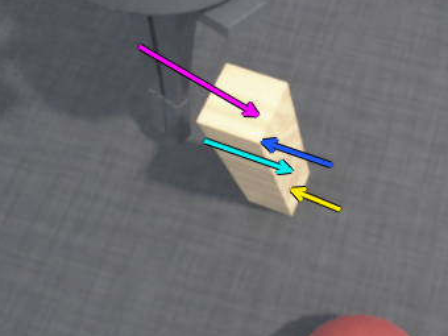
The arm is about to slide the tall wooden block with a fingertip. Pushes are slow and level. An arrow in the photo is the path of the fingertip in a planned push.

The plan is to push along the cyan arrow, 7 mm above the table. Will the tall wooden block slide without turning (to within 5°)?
No
